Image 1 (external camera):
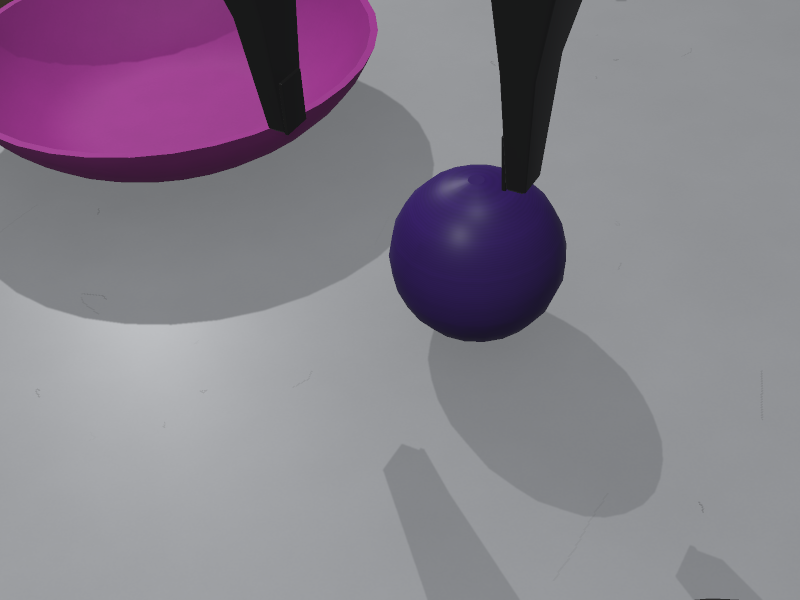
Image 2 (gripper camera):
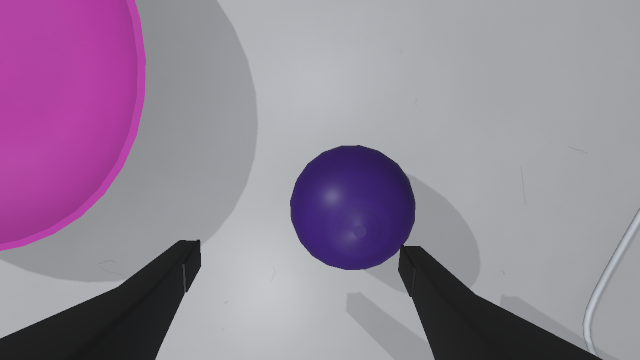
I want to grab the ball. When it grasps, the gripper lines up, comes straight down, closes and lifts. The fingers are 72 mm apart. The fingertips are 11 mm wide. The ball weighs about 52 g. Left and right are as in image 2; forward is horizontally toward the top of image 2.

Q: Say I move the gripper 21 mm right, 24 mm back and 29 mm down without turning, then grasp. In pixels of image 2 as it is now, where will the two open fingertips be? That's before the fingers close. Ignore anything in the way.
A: (268, 272) and (427, 275)

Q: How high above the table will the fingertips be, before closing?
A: 33 mm

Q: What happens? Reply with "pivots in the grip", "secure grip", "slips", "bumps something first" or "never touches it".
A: slips

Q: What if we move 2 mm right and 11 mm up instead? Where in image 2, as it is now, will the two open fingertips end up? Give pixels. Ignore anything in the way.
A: (198, 266) and (411, 271)

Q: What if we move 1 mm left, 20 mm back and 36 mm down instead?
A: (223, 256) and (378, 260)

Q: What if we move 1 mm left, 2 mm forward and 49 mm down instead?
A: (224, 203) and (374, 207)
